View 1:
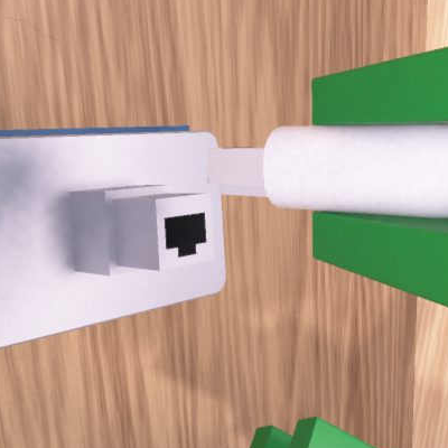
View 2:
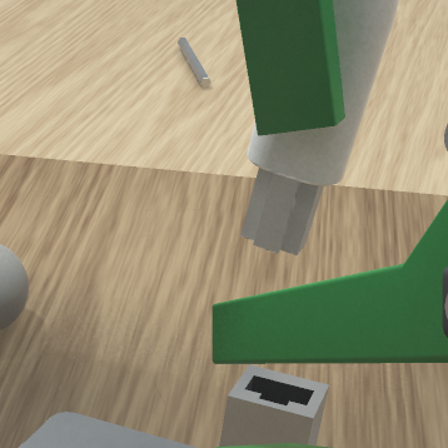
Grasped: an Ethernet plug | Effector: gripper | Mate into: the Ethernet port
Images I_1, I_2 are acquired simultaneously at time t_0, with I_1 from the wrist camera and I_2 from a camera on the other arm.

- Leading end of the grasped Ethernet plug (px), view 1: (226, 164)
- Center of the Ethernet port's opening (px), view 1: (185, 230)
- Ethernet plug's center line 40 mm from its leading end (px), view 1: (420, 169)
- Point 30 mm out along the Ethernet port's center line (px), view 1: (285, 235)
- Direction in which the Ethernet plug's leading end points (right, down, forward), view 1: [-0.79, 0.00, 0.61]
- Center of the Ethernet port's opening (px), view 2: (279, 390)
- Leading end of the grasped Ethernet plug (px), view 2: (272, 241)
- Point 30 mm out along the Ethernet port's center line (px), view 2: (308, 238)
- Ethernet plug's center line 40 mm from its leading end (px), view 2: (334, 30)
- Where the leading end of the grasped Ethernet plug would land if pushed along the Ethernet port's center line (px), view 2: (253, 351)
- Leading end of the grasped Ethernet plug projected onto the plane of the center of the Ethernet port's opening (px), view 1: (150, 168)

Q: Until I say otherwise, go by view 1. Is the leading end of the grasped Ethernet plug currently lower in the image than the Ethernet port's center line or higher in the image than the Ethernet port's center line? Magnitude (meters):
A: Higher, 0.0136 m

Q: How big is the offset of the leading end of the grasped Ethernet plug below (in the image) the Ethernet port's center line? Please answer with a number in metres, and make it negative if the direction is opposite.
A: -0.0136

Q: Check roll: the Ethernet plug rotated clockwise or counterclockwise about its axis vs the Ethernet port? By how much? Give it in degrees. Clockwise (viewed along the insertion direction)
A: Clockwise, 1°

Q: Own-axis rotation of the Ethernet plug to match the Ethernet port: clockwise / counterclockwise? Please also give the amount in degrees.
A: Counterclockwise, 1°

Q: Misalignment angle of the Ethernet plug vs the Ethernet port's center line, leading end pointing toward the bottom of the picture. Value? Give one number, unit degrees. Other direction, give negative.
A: -3

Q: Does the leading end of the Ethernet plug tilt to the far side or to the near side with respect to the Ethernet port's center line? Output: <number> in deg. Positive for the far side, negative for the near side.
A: -7

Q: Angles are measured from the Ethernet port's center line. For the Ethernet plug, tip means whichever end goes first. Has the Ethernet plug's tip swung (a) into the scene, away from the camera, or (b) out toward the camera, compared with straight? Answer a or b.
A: b

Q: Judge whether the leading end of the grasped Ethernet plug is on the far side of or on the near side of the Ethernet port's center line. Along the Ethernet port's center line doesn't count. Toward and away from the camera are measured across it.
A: Near side

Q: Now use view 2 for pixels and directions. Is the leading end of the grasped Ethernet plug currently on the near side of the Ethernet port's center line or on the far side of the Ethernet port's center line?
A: Far side

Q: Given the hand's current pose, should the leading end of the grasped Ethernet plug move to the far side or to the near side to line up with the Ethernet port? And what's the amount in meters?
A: Near side, 0.0159 m
